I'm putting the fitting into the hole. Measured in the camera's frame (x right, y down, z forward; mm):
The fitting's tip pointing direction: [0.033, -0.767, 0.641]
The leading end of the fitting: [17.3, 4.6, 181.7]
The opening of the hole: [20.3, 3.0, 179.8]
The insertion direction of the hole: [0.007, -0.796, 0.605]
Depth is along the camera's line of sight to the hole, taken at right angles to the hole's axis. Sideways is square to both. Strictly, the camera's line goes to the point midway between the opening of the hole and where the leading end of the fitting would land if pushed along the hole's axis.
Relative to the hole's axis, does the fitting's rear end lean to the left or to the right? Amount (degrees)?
1.1 degrees left
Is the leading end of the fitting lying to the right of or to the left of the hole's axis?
left
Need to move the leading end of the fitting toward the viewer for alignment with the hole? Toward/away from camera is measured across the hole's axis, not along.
yes
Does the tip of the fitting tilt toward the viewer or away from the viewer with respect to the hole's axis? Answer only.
away
